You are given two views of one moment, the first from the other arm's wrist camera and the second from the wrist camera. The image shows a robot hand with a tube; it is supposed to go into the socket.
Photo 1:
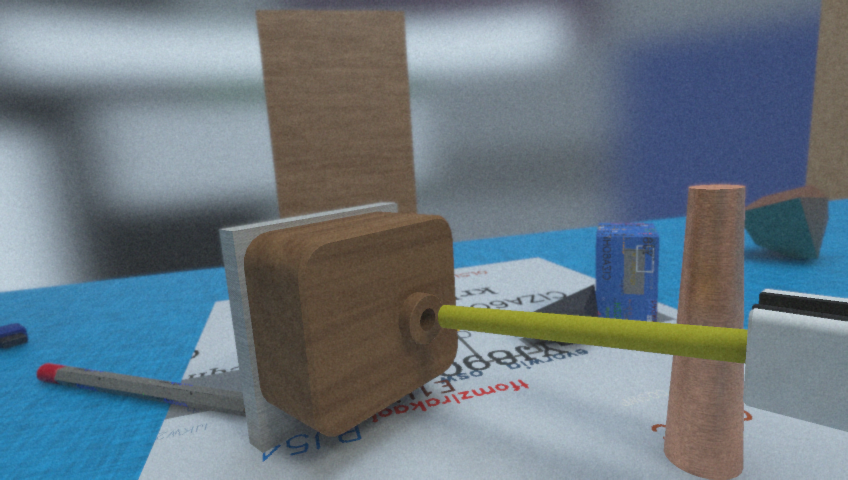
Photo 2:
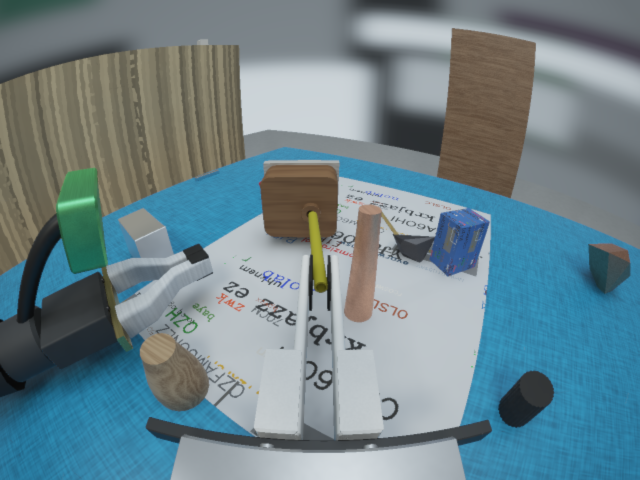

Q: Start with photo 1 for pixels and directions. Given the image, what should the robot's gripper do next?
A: Swing the tube's tail end 6.3° toward the bottom of the picture, pivoting on its tip. Shift the tube 3 mm toward the bottom of the picture and 1 mm to the near side. Then push it straight in.
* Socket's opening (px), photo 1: (427, 319)
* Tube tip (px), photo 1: (444, 316)
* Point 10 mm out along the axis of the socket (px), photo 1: (449, 325)
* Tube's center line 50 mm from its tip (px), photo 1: (581, 330)
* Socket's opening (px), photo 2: (310, 214)
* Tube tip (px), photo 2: (312, 215)
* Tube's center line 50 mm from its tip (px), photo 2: (315, 240)
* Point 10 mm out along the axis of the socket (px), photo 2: (310, 219)
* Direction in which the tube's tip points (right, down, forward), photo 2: [-0.07, -0.45, 0.89]
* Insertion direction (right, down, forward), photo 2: [0.00, -0.53, 0.85]
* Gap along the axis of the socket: 7 mm
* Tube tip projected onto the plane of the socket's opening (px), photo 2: (312, 212)
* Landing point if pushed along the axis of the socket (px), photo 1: (431, 313)
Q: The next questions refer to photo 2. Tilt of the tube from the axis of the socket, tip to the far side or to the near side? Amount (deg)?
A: Far side, 5.3°
